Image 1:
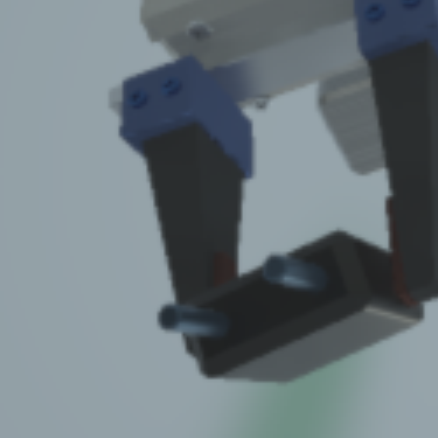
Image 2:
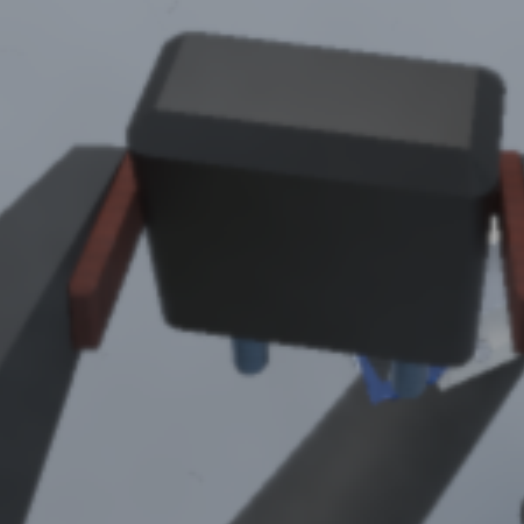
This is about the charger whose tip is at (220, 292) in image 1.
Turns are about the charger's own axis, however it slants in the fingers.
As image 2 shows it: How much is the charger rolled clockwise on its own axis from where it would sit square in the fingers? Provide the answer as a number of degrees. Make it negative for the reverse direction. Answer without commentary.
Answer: 7
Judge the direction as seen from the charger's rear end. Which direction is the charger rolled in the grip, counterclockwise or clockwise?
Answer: clockwise
